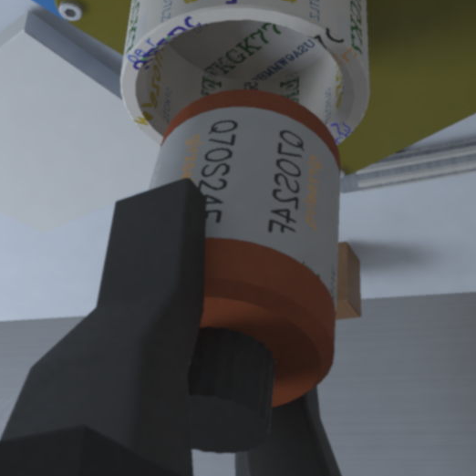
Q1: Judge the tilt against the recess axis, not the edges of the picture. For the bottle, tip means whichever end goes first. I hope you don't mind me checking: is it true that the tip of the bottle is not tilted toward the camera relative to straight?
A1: Yes
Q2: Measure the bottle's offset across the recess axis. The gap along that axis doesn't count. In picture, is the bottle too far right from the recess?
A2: Yes
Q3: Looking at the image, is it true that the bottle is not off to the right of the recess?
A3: No
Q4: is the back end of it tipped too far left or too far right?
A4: left
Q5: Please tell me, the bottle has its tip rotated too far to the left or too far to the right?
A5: Too far to the right.
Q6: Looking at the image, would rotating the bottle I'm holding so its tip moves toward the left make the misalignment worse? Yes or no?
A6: No
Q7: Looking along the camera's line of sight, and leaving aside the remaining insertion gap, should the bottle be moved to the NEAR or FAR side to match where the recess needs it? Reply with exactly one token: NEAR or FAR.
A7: NEAR
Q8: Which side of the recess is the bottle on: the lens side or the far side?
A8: the far side
